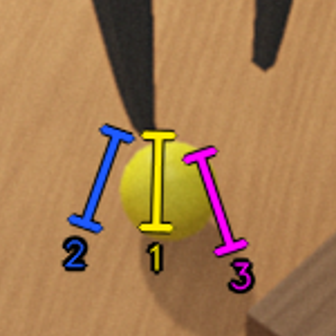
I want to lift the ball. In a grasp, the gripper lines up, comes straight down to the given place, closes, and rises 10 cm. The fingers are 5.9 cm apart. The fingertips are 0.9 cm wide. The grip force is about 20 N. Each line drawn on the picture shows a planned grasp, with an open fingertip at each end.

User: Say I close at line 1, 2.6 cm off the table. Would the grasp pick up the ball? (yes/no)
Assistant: yes
